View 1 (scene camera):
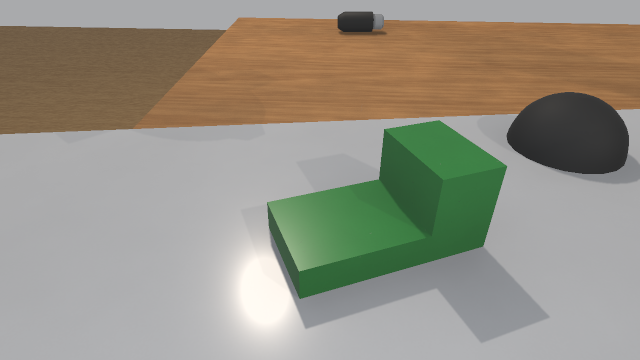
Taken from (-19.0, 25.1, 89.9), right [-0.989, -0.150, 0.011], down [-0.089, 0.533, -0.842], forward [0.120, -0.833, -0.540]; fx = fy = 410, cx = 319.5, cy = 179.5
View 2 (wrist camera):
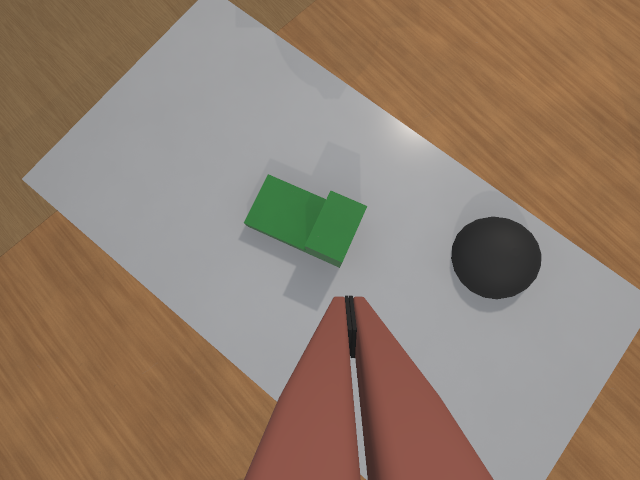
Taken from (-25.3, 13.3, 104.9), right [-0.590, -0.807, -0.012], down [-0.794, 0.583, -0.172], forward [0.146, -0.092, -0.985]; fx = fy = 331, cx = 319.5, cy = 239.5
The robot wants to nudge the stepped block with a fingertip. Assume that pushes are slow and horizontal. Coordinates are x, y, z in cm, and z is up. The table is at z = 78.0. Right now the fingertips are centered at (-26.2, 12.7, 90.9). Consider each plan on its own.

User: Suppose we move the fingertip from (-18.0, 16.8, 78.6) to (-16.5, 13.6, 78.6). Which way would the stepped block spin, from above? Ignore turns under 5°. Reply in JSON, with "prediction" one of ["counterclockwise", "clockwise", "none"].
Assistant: {"prediction": "clockwise"}

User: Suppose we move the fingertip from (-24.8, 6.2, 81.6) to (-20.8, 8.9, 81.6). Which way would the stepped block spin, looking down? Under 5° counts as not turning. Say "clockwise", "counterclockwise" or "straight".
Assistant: counterclockwise

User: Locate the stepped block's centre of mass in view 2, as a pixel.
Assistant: (315, 224)

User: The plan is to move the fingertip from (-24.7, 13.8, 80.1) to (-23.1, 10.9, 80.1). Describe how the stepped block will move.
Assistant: It slides, and turns counterclockwise by about 10° (seen from above).

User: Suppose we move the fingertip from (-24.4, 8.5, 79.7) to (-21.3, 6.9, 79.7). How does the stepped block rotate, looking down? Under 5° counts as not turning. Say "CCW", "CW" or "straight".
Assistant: CCW

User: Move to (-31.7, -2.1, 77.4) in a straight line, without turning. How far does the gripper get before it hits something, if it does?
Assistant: About 14.9 cm

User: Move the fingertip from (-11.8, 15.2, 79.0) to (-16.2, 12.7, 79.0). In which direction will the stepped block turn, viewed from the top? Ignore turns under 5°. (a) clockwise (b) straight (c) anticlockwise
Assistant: b

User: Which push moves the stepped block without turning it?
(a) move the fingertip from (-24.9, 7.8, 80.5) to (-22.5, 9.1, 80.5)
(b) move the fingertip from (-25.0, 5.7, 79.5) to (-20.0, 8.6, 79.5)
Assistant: (a)

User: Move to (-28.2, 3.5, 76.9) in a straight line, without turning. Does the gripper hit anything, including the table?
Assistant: Yes.

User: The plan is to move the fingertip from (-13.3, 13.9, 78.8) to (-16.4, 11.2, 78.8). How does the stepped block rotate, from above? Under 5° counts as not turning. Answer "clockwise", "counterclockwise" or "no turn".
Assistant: clockwise

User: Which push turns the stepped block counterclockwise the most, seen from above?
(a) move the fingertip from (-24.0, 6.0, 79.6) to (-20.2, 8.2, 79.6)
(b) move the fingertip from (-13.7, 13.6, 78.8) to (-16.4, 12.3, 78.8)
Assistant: (a)
